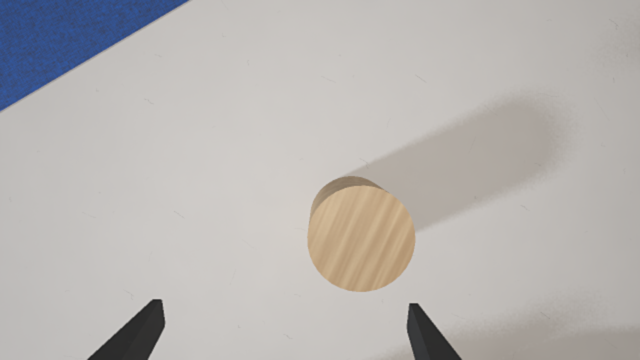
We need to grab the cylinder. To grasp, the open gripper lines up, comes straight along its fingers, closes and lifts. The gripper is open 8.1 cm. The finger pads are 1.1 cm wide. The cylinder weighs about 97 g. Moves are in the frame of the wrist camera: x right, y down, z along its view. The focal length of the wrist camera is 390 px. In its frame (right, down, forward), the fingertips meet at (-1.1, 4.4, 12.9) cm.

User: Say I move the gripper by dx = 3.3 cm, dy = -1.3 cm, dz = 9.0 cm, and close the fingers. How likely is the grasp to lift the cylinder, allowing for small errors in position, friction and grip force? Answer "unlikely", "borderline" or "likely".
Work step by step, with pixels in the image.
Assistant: Open fingertips: (286, 233) and (430, 235)
Their height above the table: 4.8 cm
Way in: clear.
The fingers overlap it by 1.9 cm from their tips.
Width at the pads: 5.5 cm
Once gripped, the pads press on it head-on.
Weight: about 97 g
Center of mass: (355, 226)
The pads can hold that.
Answer: likely

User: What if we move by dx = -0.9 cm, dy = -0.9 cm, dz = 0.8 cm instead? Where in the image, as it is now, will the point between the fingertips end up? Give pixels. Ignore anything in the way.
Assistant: (262, 279)

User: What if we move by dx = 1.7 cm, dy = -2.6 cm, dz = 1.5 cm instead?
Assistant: (334, 228)

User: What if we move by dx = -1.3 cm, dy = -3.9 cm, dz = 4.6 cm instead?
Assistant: (265, 191)

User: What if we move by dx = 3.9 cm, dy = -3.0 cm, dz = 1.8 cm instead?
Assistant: (393, 218)

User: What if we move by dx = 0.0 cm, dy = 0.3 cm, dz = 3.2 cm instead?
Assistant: (292, 293)

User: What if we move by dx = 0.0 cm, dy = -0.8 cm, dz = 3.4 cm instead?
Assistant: (293, 265)

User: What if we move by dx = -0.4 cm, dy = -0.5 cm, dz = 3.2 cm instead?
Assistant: (281, 274)
